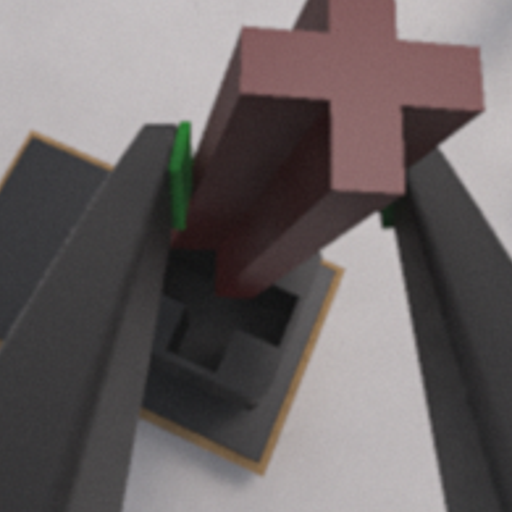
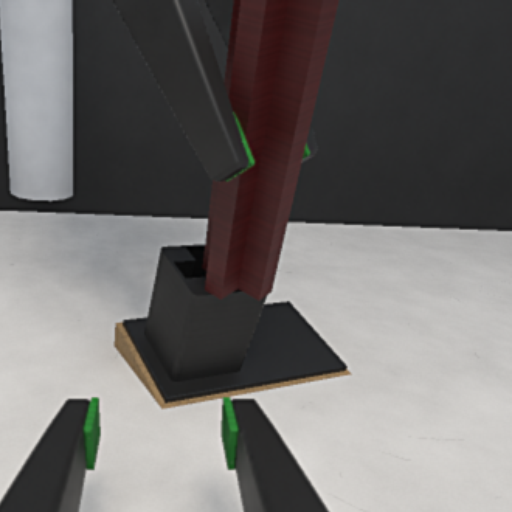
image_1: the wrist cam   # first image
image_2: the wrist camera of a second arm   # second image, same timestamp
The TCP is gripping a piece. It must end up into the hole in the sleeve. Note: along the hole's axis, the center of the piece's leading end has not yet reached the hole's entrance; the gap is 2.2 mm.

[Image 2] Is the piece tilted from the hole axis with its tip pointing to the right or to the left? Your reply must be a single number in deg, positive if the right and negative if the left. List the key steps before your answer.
Tip at [236, 279]
50 mm back along its center line: [256, 161]
If it were straight, that would be at [273, 160]
The difference has a component of 16.1 px to the left
At about 2.89 px/mm, that's 16.1 / 2.89 = 5.6 mm
Its rear end leans asin(5.6 / 50) = 6° that way, so its tip points to the right
Final answer: +6
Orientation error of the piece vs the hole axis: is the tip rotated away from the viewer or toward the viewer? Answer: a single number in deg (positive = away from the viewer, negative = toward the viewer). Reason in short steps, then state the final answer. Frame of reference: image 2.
Tip at [236, 279]
50 mm back along its center line: [256, 161]
If it were straight, that would be at [273, 160]
The difference has a component of 3.9 px toward the viewer
At about 1.02 px/mm, that's 3.9 / 1.02 = 3.8 mm
Its rear end leans asin(3.8 / 50) = 4° that way, so its tip points away from the viewer
Final answer: +4
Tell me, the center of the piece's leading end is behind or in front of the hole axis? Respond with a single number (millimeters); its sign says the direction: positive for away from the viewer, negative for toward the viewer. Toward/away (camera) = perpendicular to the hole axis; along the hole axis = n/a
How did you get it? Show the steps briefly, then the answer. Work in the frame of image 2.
Tip at [236, 279], hole at [214, 267]
Gap along the axis ≈ 2.2 mm
Pushed straight in, it lands at [234, 284]
Its miss has a component of 11.1 px toward the viewer
Scale that way ≈ 1.24 px/mm
Offset = 11.1 / 1.24 = 9.0 mm
Final answer: -9.0
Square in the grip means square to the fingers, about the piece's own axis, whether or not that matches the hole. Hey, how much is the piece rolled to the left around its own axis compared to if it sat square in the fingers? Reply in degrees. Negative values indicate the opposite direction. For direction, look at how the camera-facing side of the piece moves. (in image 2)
+1
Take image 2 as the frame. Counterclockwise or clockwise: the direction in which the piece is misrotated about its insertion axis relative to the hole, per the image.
counterclockwise
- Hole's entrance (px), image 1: [222, 291]
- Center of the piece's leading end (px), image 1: [235, 232]
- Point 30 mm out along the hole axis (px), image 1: [223, 264]
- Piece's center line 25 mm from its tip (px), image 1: [252, 210]
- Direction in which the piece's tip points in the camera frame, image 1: [-0.19, 0.35, 0.92]
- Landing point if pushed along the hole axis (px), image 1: [235, 235]
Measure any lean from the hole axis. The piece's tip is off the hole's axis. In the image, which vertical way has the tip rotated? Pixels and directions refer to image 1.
Up
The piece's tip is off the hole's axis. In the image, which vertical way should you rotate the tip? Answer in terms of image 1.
Down
